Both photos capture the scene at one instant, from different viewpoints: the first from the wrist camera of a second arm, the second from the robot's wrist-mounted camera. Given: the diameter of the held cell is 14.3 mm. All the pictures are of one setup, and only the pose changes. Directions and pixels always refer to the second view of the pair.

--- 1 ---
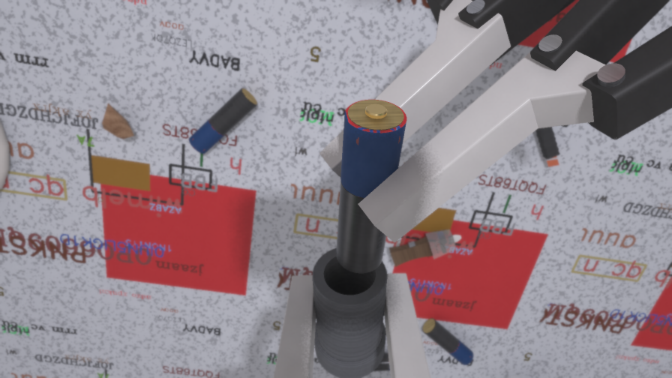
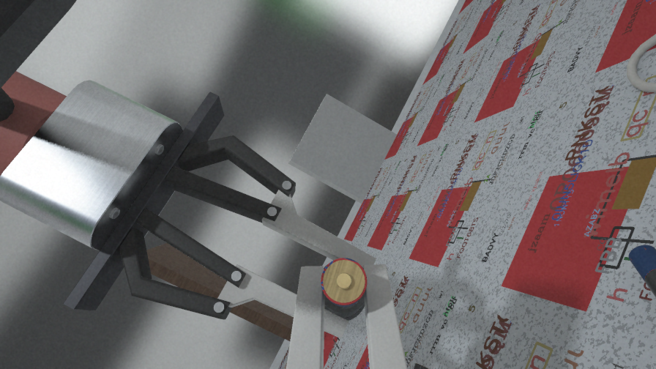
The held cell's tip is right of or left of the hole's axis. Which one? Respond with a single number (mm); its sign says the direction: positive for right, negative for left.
0.0
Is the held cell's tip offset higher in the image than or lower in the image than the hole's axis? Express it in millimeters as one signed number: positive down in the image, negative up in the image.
+3.3
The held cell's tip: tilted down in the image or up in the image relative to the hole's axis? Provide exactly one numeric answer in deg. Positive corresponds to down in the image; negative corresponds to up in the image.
-3
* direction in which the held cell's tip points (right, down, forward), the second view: [0.03, 0.31, 0.95]

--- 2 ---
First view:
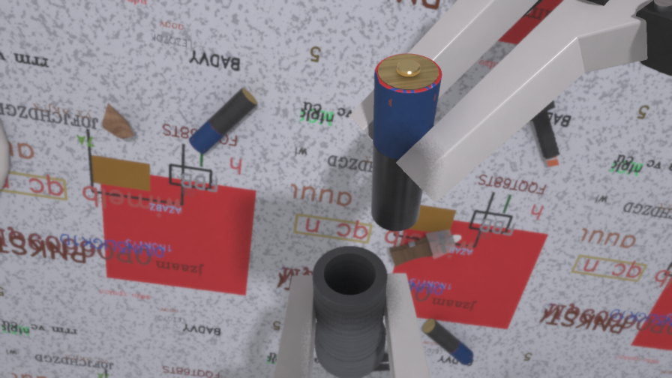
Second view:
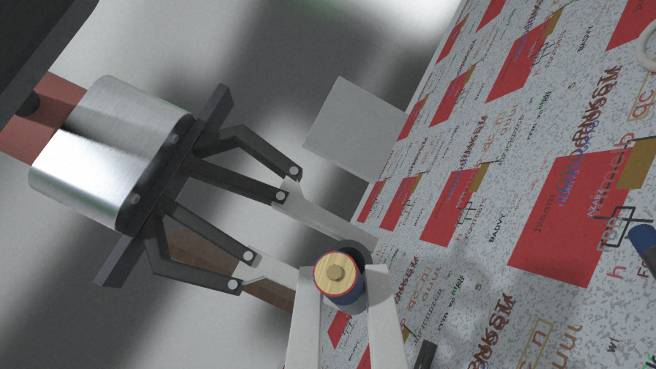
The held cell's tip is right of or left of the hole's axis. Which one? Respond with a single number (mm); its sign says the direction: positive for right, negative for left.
+1.9
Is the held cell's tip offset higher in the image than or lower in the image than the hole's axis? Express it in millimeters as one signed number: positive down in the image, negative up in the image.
+16.2
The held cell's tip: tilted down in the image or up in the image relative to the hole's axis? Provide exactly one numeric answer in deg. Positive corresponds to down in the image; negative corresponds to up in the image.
+5
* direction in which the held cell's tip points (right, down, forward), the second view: [0.16, 0.40, 0.90]
